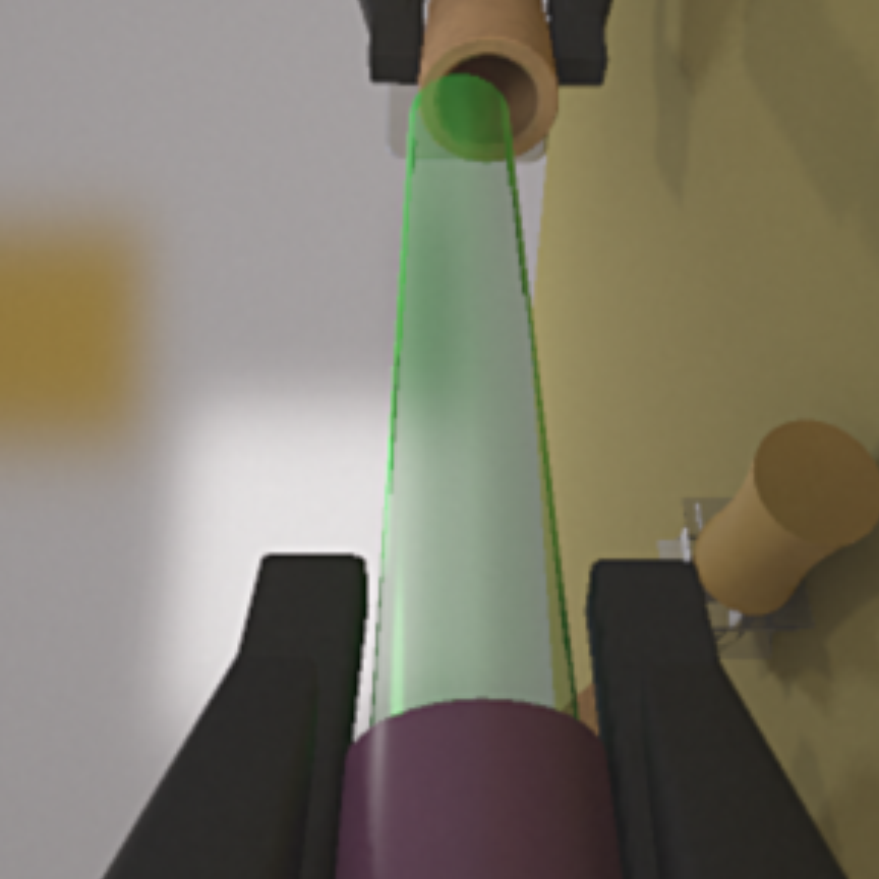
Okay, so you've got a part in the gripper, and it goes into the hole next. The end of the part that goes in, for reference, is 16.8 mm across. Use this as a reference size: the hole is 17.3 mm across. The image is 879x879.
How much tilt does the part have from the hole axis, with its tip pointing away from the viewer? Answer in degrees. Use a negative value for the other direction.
-1

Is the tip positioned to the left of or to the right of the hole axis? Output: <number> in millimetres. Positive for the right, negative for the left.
-5.0

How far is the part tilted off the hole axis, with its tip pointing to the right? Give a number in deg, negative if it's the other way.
-1
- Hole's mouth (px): (488, 103)
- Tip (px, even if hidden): (459, 117)
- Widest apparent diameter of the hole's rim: 100 px
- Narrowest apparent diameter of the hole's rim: 89 px
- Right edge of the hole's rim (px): (538, 103)
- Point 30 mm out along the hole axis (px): (491, 198)
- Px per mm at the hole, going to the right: 5.8
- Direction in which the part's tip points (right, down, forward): [-0.03, -0.58, 0.81]
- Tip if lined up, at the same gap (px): (489, 117)
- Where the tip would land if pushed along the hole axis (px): (459, 102)
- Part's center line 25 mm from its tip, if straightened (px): (457, 198)
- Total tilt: 2°
